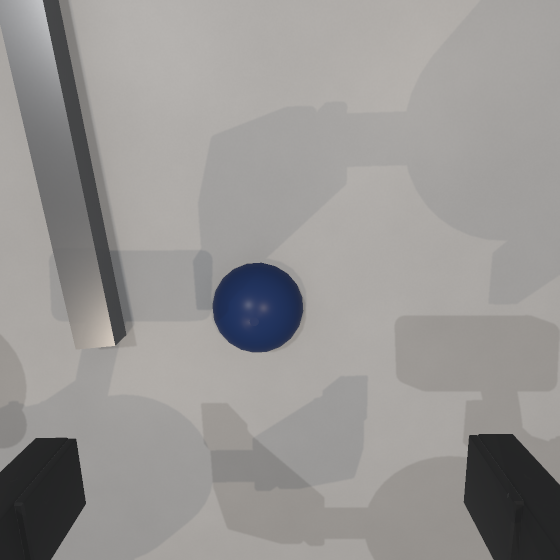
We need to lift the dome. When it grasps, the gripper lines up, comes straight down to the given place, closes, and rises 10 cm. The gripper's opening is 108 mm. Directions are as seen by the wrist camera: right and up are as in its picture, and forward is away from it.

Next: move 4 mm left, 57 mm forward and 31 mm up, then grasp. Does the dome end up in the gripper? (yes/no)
no

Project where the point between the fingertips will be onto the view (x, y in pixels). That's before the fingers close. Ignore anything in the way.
(264, 334)

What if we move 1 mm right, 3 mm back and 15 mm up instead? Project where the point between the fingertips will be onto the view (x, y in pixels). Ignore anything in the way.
(272, 419)

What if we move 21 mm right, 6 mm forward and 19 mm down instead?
(342, 524)
